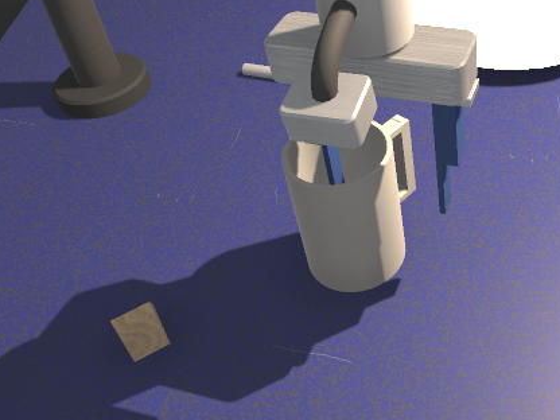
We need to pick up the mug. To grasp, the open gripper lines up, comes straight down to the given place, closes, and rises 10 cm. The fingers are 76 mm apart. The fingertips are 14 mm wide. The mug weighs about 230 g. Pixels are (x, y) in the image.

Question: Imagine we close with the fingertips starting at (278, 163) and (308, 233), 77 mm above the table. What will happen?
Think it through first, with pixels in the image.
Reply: Way in: clear.
The fingers overlap it by 28 mm from their tips.
They only catch its edge, so the first finger pushes it aside.
Answer: A finger catches its edge, and pushes it aside.
